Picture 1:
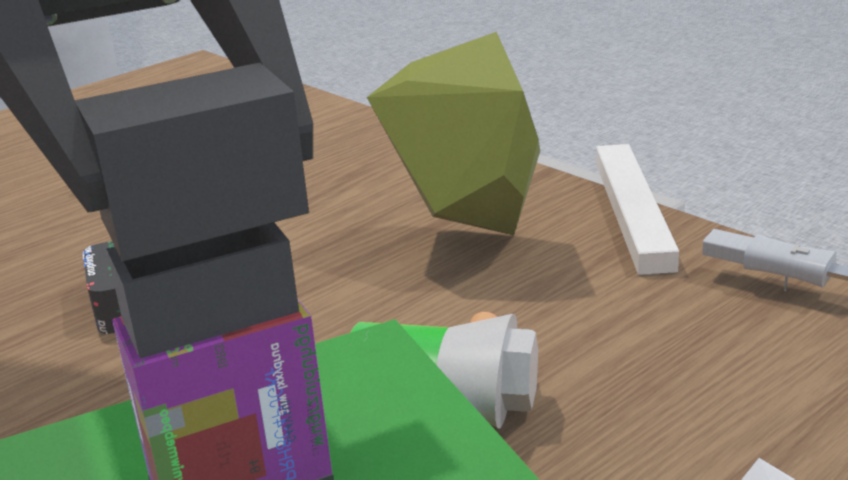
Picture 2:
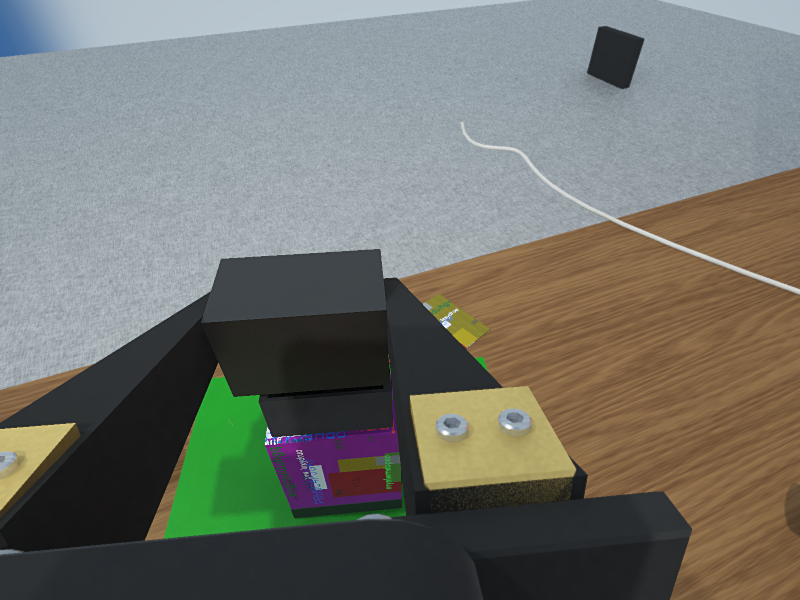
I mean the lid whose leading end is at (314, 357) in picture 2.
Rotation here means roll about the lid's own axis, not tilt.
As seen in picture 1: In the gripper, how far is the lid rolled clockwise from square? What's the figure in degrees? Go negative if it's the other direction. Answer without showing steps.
0
